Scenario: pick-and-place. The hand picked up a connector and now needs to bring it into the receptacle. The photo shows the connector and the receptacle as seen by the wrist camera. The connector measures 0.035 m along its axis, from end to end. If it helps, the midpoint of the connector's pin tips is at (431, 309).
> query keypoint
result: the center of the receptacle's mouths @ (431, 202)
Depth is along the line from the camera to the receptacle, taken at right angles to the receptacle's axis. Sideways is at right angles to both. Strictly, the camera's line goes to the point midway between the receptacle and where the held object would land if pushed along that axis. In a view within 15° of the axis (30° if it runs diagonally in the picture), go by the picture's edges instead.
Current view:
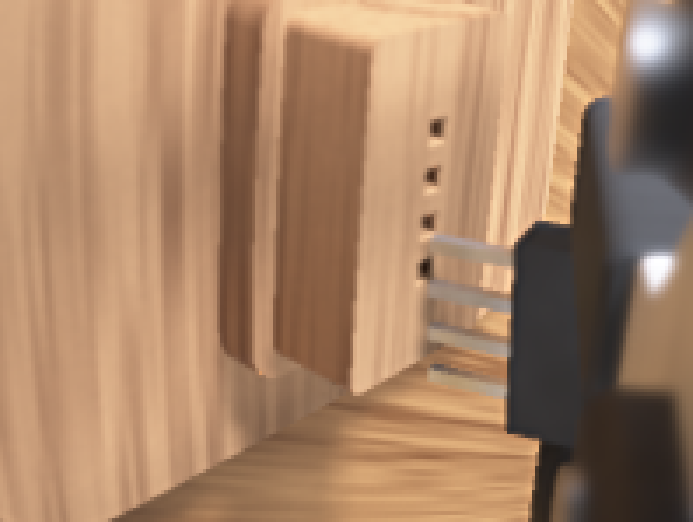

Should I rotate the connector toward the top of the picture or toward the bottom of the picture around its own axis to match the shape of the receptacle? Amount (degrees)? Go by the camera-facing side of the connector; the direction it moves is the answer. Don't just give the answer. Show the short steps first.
Across its tip, its midline runs from (430, 378) to (433, 236)
Matched to the receptacle, that would run from (430, 378) to (433, 235)
So it's rolled about 1° toward the bottom of the picture
Answer: 1 deg up
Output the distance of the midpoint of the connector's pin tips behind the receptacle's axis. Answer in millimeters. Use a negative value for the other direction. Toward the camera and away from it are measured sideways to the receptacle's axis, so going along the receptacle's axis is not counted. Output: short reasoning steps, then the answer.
Tip at (431, 309), receptacle at (431, 202)
Gap along the axis ≈ 0.6 mm
Pushed straight in, it lands at (424, 306)
Its miss has a component of 32.5 px away from the viewer
Scale that way ≈ 7.47 px/mm
Offset = 32.5 / 7.47 = 4.4 mm
Answer: 4.4
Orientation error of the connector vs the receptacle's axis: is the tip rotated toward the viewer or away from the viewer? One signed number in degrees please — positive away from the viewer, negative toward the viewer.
-10
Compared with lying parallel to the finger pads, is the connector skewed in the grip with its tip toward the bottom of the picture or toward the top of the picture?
Down
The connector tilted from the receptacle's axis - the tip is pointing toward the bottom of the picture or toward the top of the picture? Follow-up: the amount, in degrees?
10 deg down
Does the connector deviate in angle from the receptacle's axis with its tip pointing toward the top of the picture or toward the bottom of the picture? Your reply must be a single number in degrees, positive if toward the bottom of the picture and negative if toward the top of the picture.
10
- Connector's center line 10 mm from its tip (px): (564, 336)
